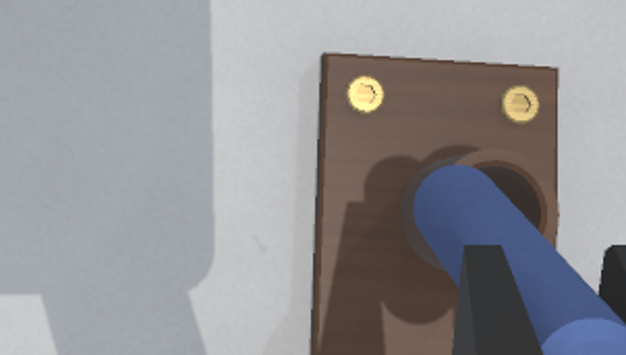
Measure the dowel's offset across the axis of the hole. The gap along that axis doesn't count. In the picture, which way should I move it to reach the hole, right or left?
right

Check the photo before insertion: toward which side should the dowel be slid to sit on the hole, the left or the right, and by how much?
The right, 9 mm

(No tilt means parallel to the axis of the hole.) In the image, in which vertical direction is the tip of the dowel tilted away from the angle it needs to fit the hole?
Up

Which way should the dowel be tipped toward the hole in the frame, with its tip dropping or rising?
dropping

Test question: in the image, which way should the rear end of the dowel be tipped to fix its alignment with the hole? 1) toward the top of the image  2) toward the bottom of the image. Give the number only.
1
